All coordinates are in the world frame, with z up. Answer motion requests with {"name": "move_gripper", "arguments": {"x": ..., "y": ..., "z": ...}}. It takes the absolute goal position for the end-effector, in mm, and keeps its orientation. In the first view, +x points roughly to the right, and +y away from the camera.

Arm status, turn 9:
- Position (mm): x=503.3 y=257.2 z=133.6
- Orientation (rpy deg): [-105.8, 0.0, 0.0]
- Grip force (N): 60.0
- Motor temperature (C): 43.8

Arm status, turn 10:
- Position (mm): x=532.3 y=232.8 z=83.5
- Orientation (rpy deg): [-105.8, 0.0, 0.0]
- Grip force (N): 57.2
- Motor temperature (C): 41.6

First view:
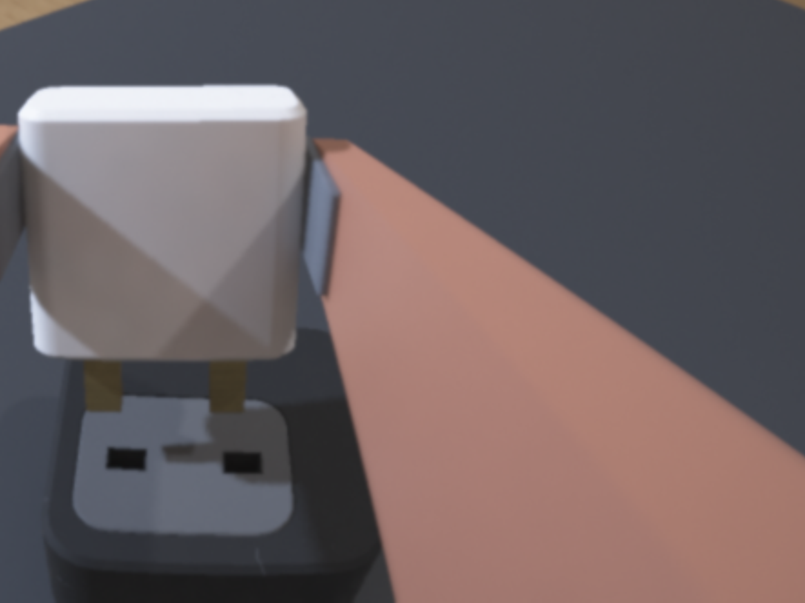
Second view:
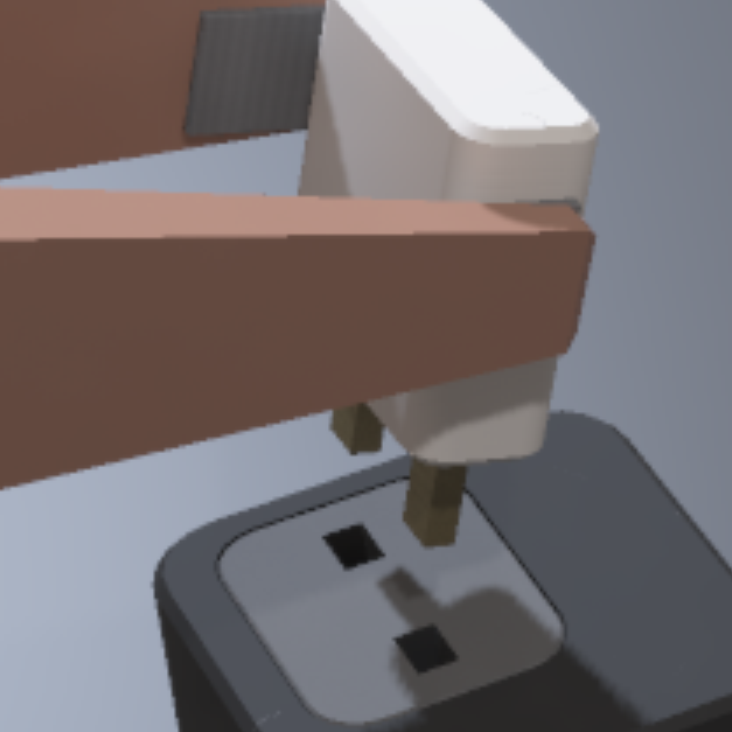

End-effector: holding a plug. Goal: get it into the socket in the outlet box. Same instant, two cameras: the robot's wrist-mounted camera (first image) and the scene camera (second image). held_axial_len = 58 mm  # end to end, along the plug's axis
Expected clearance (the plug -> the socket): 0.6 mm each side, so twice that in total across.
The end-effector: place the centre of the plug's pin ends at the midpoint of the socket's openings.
{"name": "move_gripper", "arguments": {"x": 536.5, "y": 229.4, "z": 71.2}}
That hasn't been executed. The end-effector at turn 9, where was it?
x=503.3 y=257.2 z=133.6
